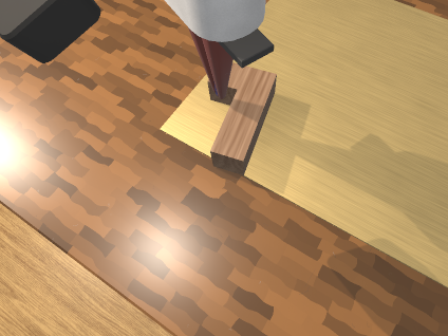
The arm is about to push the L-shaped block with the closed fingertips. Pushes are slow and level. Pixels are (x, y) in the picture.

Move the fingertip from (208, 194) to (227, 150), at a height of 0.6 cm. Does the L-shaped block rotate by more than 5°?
No

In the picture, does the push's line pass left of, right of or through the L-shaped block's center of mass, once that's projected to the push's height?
Through it

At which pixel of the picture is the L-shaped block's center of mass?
(241, 110)

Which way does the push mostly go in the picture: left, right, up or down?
up
